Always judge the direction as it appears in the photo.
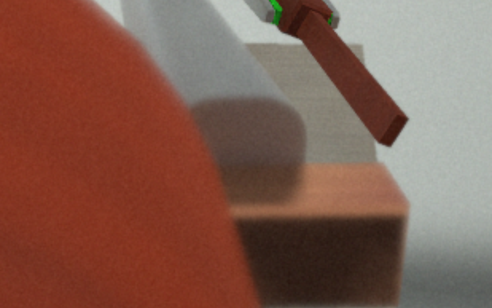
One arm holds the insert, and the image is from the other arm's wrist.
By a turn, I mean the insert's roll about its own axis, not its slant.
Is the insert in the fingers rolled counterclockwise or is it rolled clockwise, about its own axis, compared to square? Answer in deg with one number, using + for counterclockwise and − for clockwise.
-16
